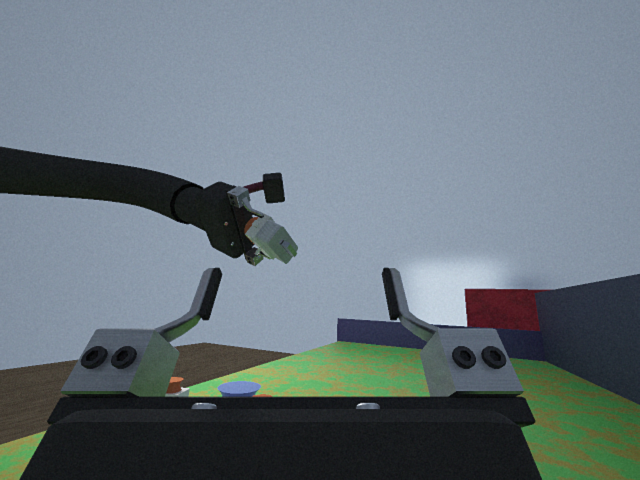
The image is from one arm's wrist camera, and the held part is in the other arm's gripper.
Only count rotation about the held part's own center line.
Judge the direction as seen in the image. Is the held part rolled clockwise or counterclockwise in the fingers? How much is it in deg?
23° counterclockwise

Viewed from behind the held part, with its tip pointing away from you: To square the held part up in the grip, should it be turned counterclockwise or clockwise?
Counterclockwise

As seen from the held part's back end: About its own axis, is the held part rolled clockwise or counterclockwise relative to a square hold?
Clockwise
